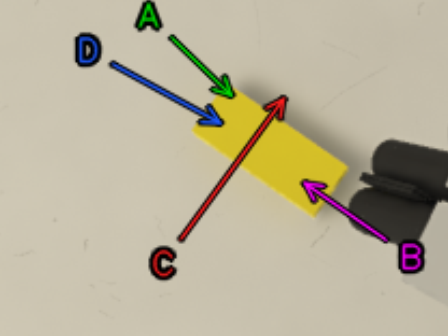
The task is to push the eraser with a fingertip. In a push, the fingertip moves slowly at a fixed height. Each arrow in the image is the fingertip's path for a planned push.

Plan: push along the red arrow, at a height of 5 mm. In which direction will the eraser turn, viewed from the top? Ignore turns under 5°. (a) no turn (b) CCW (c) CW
c

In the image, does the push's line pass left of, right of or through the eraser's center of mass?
Left of it

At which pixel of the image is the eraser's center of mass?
[270, 150]

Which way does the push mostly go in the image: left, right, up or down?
up

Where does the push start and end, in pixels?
From [181, 239] to [283, 99]
